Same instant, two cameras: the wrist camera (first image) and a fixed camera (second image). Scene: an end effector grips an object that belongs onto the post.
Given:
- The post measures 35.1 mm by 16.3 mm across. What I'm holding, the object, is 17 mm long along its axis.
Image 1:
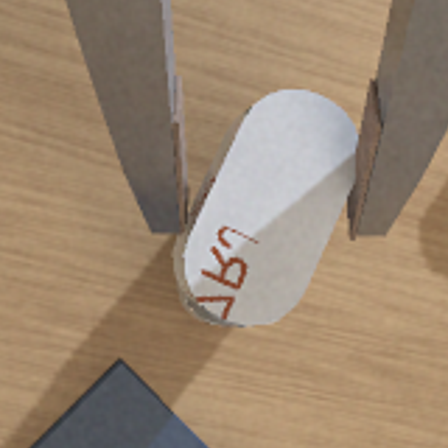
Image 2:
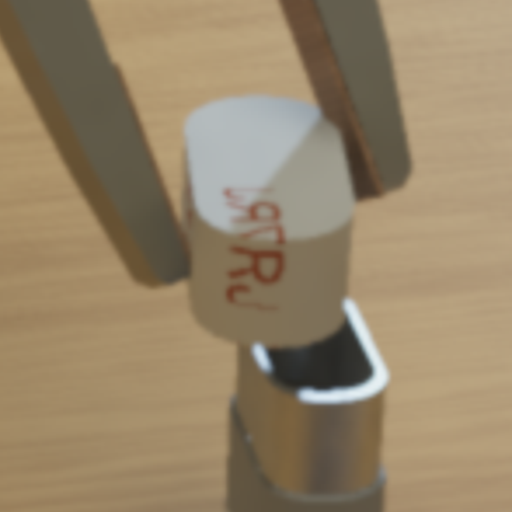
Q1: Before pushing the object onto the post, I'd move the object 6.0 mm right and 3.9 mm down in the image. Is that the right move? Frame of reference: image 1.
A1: Not yet. Tilt the object's back end 4.7° up in the image, pivoting on its leading end. Turn it 5.9° counterclockwise, as seen from its back end. Then make that move, and push it straight on.
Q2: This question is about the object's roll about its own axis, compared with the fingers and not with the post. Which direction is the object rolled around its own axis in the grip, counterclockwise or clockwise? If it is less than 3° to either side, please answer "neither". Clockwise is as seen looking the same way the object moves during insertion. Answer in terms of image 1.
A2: Clockwise
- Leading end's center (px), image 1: (253, 209)
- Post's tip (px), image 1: (271, 235)
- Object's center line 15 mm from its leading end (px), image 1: (272, 206)
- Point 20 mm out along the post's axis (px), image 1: (301, 226)
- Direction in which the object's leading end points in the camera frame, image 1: [-0.20, 0.01, 0.98]
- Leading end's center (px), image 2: (261, 272)
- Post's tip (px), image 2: (310, 341)
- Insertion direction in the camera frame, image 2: [0.03, 0.85, 0.52]
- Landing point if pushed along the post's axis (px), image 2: (258, 338)
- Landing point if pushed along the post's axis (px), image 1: (241, 214)
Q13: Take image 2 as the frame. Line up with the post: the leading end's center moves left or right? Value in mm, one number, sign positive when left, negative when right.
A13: -7.2
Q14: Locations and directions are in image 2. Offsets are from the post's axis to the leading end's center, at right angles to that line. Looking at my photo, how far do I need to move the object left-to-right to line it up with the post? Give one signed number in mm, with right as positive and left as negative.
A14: +7.2 mm
